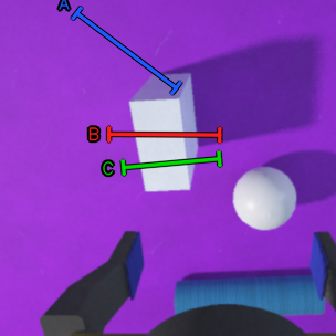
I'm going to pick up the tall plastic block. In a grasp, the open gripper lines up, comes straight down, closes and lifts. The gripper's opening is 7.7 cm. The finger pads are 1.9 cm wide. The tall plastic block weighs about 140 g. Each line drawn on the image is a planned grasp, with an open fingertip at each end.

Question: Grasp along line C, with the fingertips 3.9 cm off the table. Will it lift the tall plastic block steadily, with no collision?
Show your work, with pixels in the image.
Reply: Open fingertips: (123, 167) and (219, 158)
Way in: clear.
The fingers overlap it by 3.8 cm from their tips.
Width at the pads: 3.1 cm
Once gripped, the pads press on it head-on.
Weight: about 140 g
Center of mass: (169, 128), 2.9 cm horizontally from the middle of where it's gripped
The pads can hold that.
Answer: Yes.
